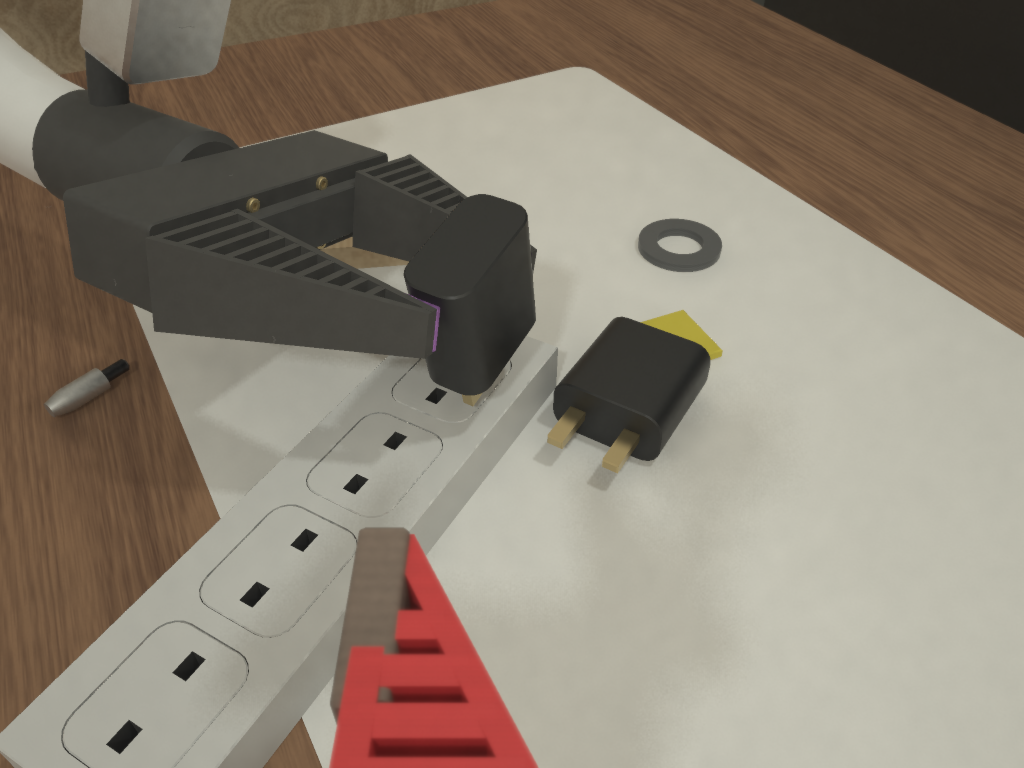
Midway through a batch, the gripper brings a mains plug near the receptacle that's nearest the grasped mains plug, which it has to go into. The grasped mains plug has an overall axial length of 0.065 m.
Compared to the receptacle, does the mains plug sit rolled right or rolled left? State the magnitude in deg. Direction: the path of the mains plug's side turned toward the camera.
0°
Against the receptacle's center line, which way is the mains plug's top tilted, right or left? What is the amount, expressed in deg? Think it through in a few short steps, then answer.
Tip at [488, 376]
50 mm back along its center line: [472, 278]
If it were straight, that would be at [485, 260]
The difference has a component of 14.1 px left
At about 3.19 px/mm, that's 14.1 / 3.19 = 4.4 mm
Its top leans asin(4.4 / 50) = 5° that way, so its tip points right
So: Left, 5°
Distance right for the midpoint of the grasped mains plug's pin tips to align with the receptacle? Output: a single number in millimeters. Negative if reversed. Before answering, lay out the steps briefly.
Tip at [488, 376], receptacle at [452, 377]
Gap along the axis ≈ 6.4 mm
Pushed straight in, it lands at [489, 389]
Its miss has a component of 35.8 px right
Scale that way ≈ 2.73 px/mm
Offset = 35.8 / 2.73 = 13.1 mm
So: -13.1
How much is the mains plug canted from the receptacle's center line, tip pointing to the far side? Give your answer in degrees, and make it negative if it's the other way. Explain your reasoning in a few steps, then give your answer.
If it were straight, the mains plug would be seen about 48° from end-on
It's seen about 38° from end-on
Its top leans 48 - 38 = 10° to the near side, so its tip points to the far side
So: 10
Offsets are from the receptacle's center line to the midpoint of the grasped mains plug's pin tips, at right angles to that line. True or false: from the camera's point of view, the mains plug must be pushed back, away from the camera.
True
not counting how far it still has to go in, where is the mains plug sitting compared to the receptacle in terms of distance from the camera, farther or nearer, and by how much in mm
nearer, 7.3 mm
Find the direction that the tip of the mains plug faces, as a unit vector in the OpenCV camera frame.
[0.07, 0.60, 0.80]
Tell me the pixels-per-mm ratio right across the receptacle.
2.7
